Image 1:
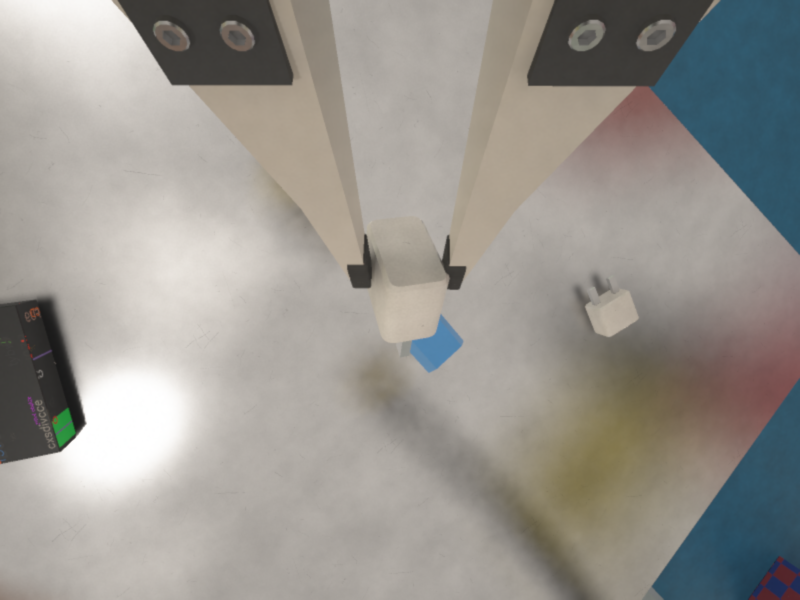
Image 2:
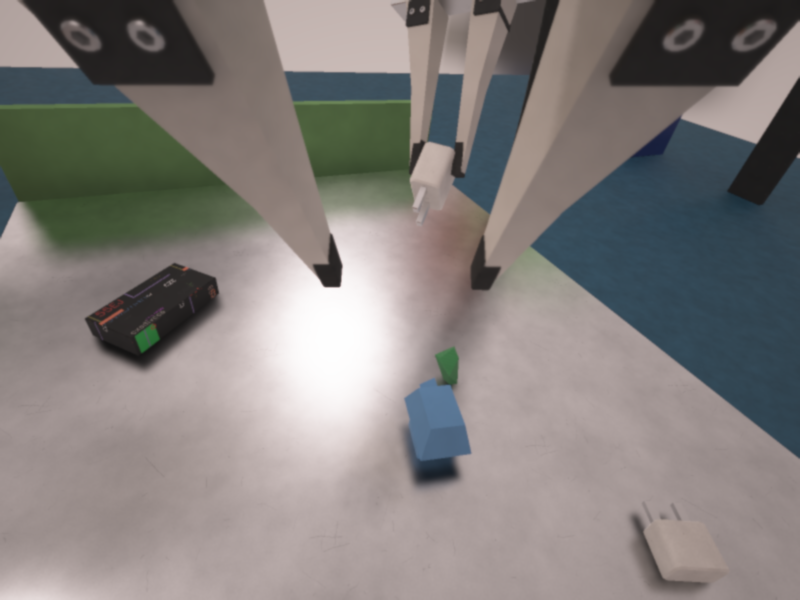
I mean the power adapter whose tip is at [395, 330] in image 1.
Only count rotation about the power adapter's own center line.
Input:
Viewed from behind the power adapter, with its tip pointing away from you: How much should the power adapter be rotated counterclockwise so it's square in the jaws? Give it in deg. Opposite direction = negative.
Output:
-16
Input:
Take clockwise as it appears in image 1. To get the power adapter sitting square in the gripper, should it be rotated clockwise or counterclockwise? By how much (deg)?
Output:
16 degrees clockwise
